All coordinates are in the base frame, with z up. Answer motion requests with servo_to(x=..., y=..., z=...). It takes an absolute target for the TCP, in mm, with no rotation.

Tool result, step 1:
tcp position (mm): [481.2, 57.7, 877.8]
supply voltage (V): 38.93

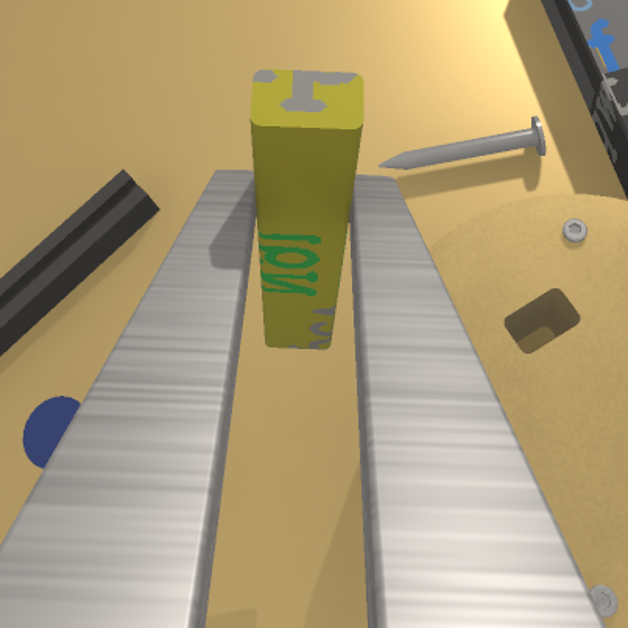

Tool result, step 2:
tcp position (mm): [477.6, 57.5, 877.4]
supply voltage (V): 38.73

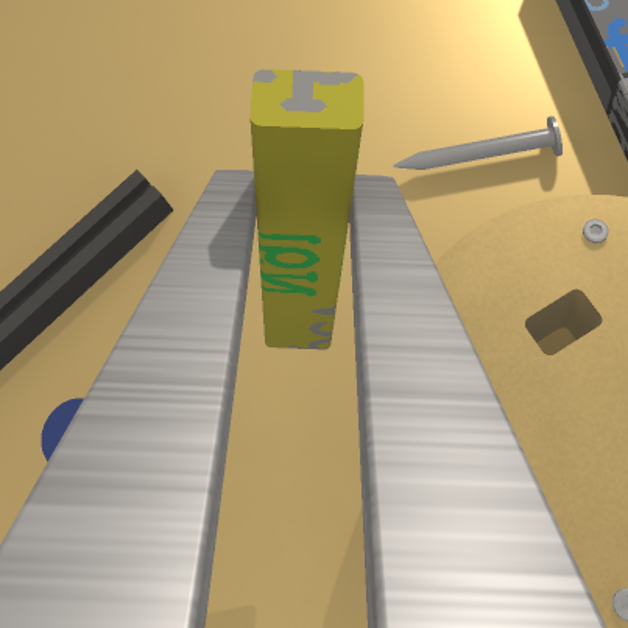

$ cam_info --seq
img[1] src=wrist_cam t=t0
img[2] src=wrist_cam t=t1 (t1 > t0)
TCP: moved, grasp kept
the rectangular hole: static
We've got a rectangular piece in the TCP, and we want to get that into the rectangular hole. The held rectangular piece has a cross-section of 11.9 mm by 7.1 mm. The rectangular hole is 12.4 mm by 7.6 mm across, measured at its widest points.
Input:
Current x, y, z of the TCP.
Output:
[477.6, 57.5, 877.4]
